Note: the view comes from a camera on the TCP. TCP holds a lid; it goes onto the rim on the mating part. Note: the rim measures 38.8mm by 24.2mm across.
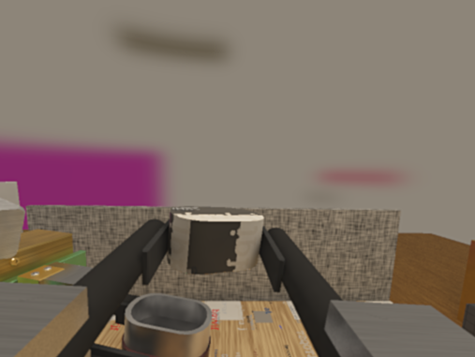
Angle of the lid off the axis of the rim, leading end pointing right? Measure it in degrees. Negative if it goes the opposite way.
1.0
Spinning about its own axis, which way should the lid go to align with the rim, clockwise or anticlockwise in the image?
It should go clockwise.
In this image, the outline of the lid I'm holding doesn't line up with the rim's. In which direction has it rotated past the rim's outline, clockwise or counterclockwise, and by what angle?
Counterclockwise, 31.2°.
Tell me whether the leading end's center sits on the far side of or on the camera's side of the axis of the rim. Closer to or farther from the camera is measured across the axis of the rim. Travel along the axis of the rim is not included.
far side
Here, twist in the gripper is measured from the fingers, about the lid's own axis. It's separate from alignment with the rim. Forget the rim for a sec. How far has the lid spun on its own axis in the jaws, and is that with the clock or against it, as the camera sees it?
22.4 degrees against the clock
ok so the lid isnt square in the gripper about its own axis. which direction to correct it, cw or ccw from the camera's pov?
cw
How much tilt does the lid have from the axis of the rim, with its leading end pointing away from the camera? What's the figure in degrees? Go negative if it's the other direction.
-0.4
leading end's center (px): (213, 258)
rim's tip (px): (170, 311)
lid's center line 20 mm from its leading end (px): (217, 218)
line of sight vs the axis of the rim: 54.3 degrees
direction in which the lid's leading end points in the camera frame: [-0.11, 0.98, 0.16]
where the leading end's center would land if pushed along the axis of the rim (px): (208, 304)
